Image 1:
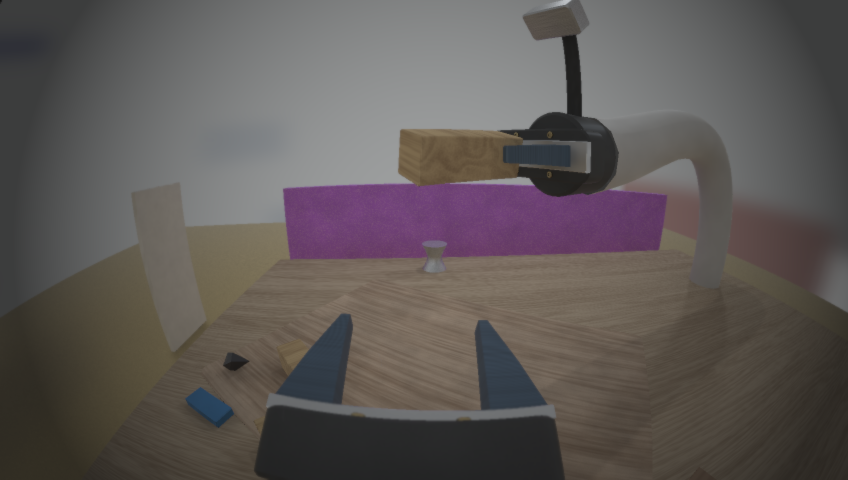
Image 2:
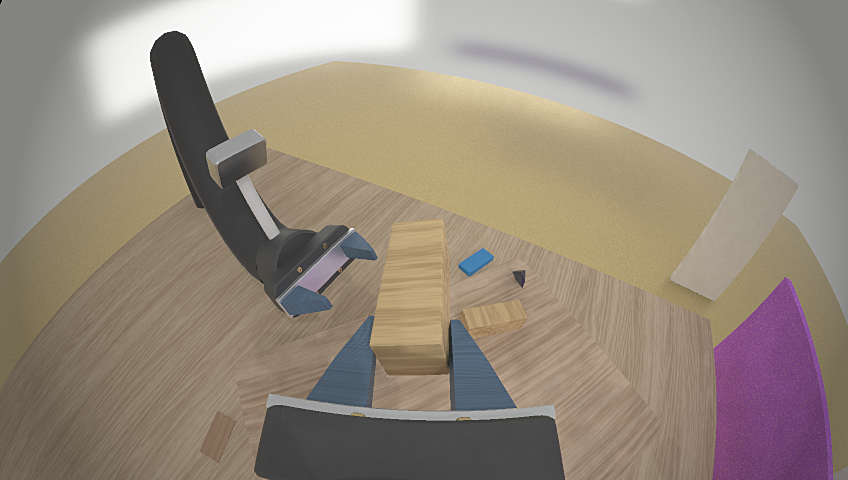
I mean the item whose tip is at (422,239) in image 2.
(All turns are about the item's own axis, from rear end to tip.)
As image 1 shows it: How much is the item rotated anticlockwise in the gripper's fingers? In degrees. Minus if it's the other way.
-13
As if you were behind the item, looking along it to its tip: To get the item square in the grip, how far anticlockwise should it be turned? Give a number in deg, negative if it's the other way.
-13
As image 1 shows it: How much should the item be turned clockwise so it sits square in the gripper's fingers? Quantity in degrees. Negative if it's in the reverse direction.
-13
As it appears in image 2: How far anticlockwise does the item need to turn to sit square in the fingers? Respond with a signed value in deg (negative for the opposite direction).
-13
